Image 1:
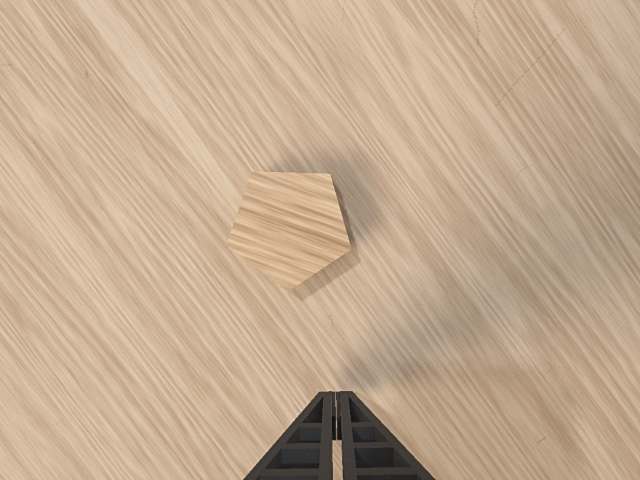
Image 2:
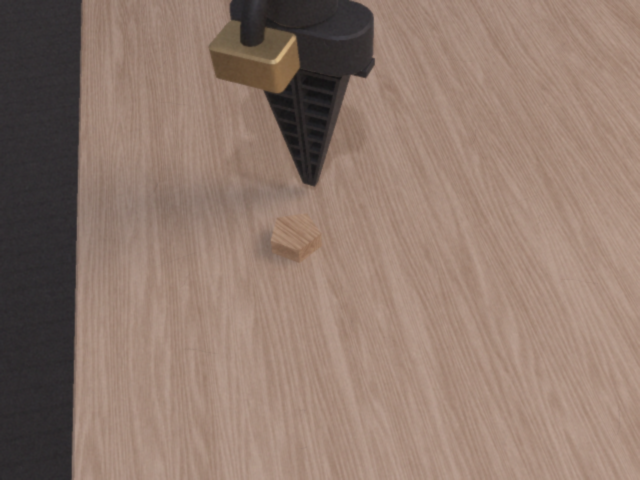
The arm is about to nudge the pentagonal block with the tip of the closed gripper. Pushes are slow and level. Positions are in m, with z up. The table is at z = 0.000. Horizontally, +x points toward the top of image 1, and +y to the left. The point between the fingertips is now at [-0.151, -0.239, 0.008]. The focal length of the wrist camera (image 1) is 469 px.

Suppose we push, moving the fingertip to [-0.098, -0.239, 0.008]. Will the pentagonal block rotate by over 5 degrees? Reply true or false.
true
